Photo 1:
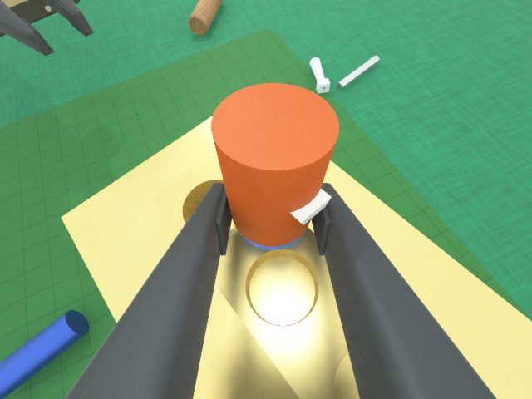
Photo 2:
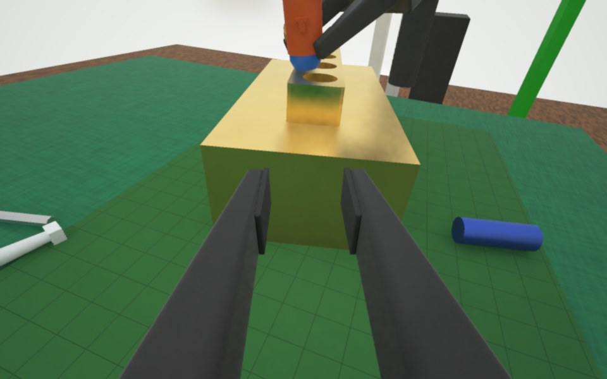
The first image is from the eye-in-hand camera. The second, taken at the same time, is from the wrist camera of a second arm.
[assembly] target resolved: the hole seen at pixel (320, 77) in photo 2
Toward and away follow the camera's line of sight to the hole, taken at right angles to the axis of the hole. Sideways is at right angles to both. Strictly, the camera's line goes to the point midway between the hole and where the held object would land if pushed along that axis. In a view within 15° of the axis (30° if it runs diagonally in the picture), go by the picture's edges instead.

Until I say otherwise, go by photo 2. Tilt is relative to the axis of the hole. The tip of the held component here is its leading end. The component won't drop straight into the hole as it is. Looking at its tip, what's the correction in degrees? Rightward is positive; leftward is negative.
-7°
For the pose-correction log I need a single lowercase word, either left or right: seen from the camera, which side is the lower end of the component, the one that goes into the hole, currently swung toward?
right
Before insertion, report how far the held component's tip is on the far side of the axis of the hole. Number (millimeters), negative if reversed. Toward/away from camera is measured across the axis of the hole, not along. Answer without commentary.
28.4
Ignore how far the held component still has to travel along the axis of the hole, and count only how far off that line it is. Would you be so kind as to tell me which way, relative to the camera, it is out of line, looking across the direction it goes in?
Away from the camera
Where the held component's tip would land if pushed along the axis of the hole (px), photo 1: (271, 225)
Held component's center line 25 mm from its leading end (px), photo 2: (304, 40)
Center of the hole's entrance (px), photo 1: (213, 206)
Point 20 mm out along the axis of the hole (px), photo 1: (201, 188)
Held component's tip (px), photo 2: (306, 67)
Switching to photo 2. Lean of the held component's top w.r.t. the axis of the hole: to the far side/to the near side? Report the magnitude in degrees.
3° to the near side
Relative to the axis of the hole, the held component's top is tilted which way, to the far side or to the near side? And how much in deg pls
3° to the near side
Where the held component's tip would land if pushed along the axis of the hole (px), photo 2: (306, 69)
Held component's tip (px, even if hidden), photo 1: (270, 224)
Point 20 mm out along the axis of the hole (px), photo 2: (322, 54)
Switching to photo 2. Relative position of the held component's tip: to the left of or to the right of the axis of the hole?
Left
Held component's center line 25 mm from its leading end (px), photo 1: (272, 195)
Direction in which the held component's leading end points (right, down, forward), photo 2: [0.08, 0.79, 0.60]
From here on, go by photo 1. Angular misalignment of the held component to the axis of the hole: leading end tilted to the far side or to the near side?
Near side
